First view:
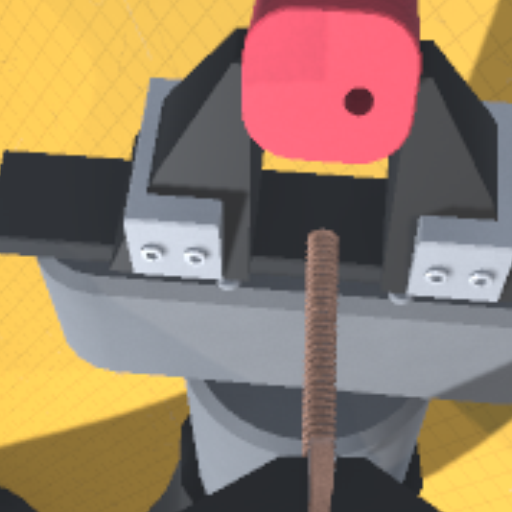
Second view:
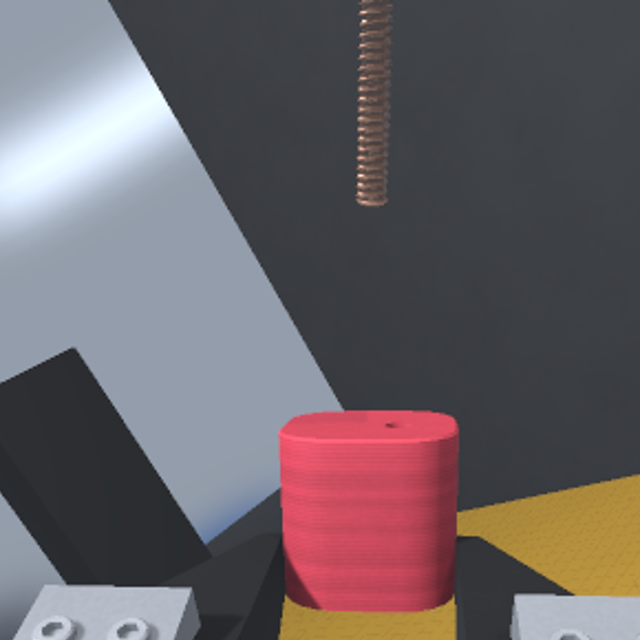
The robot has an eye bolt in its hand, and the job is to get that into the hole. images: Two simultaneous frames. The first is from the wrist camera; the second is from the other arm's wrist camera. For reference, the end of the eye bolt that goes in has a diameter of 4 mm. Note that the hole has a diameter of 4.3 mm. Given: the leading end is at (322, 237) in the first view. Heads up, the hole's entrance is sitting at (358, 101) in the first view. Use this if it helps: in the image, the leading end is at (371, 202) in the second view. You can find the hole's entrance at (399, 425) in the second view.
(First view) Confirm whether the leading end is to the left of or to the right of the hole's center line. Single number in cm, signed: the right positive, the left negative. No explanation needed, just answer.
-0.36
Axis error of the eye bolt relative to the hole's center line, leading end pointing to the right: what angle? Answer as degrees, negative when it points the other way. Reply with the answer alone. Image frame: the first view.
-3
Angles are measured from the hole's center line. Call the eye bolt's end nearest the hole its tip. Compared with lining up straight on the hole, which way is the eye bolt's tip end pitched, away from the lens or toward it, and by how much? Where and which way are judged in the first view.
Toward the lens, 21°
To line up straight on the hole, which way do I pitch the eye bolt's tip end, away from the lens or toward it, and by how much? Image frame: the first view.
Away from the lens, 21°
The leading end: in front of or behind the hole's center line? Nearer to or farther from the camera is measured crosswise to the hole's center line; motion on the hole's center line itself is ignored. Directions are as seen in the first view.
Behind
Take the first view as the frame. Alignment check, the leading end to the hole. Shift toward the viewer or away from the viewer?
Toward
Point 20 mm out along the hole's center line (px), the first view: (355, 174)
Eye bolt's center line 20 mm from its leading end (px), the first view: (320, 377)
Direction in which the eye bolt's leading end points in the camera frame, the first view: [0.04, -0.91, 0.41]
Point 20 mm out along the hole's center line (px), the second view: (400, 277)
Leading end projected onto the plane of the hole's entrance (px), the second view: (373, 430)
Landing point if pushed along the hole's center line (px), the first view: (332, 125)
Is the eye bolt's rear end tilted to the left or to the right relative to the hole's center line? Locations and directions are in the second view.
Right
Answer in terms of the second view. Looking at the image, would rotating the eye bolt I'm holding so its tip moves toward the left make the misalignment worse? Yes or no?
Yes
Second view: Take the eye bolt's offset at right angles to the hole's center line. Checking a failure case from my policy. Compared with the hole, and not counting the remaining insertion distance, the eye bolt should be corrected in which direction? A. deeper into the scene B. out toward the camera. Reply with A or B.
A
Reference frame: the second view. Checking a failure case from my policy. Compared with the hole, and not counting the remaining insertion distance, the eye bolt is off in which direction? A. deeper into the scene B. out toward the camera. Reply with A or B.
B
